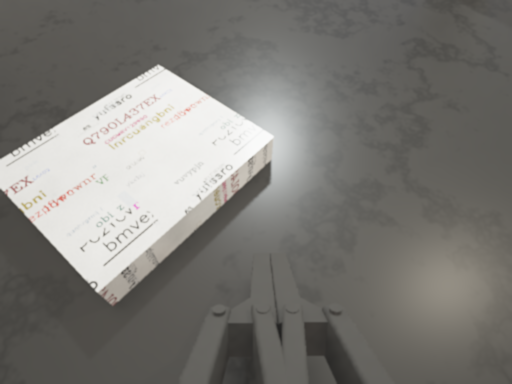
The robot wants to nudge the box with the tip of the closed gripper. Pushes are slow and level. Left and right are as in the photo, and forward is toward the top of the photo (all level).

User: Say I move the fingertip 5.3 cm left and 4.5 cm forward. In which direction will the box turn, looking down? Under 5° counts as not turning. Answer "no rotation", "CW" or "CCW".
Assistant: no rotation
